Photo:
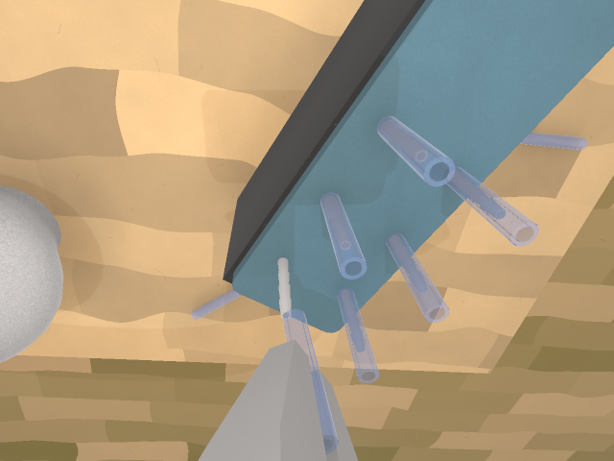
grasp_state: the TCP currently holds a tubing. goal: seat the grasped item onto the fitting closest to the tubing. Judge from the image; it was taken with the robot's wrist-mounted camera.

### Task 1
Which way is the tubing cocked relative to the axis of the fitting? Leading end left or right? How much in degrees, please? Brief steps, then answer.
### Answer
Leading end at (294, 317)
10 mm back along its center line: (299, 341)
If it were straight, that would be at (296, 342)
The difference has a component of 3.3 px right
At about 3.59 px/mm, that's 3.3 / 3.59 = 0.9 mm
Its tail end leans asin(0.9 / 10) = 5° that way, so its leading end points left
So: left, 5 deg
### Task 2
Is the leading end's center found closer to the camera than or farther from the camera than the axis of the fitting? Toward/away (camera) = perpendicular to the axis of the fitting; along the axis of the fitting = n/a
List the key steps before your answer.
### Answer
Leading end at (294, 317), fitting at (286, 315)
Gap along the axis ≈ 2.1 mm
Pushed straight on, it lands at (293, 312)
Its miss has a component of 2.8 px closer to the camera
Scale that way ≈ 2.4 px/mm
Offset = 2.8 / 2.4 = 1.2 mm
So: closer
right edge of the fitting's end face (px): (291, 315)
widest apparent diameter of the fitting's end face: 10 px
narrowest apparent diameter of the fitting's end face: 7 px
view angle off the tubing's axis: 42 deg
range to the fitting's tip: 11.2 cm
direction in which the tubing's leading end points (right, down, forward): [-0.16, -0.46, 0.87]
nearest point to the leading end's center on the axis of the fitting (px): (286, 320)
